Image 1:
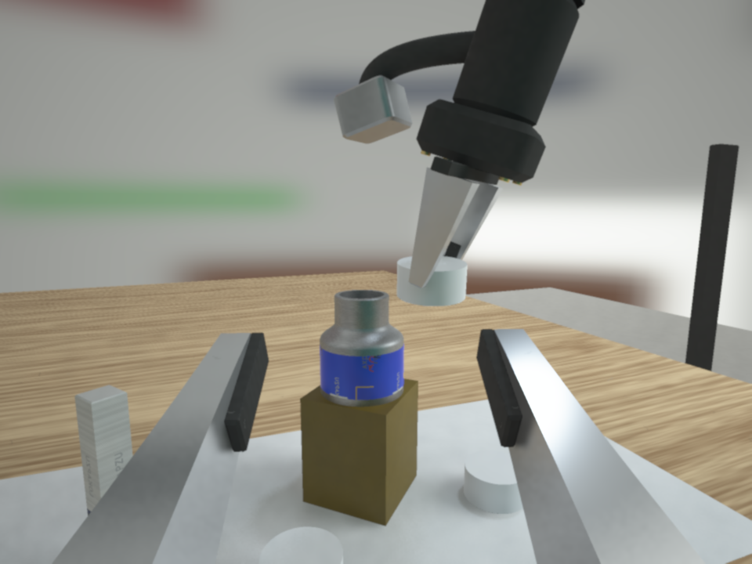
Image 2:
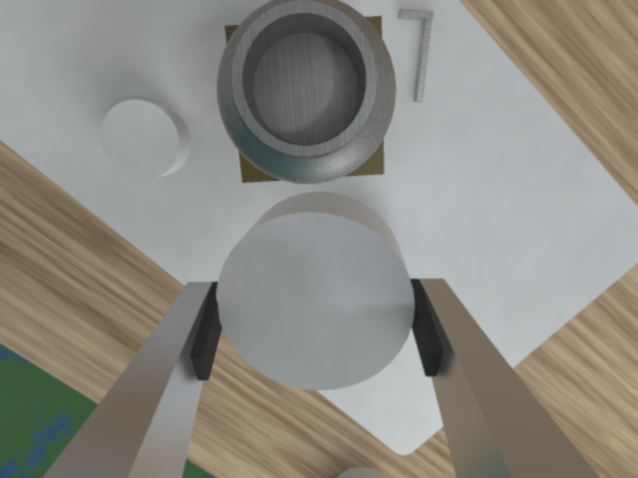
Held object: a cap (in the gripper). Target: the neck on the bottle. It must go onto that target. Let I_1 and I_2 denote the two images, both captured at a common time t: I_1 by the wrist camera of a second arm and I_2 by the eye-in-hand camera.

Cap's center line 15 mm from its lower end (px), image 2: (315, 299)
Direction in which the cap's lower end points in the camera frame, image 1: [0.00, 0.96, 0.27]
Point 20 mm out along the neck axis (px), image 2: (301, 65)
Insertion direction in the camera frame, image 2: [-0.01, -0.26, 0.97]
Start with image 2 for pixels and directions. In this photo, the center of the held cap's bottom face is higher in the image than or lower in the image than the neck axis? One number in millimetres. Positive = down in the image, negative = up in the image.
+41.4
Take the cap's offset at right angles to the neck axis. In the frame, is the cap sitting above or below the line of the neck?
Below
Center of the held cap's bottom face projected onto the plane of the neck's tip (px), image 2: (321, 267)
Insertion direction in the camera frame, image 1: [0.00, 0.99, 0.16]
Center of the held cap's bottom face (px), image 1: (430, 295)
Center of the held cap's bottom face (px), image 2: (321, 270)
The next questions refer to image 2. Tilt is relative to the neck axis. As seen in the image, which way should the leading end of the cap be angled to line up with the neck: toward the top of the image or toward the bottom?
bottom
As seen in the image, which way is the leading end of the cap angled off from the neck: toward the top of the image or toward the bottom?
top
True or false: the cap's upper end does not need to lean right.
false
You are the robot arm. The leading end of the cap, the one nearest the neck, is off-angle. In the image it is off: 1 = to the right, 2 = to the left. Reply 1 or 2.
1
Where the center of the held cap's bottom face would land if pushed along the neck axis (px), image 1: (430, 299)
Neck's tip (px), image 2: (304, 82)
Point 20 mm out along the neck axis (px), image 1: (361, 260)
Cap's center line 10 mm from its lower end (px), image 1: (431, 278)
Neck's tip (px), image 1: (361, 294)
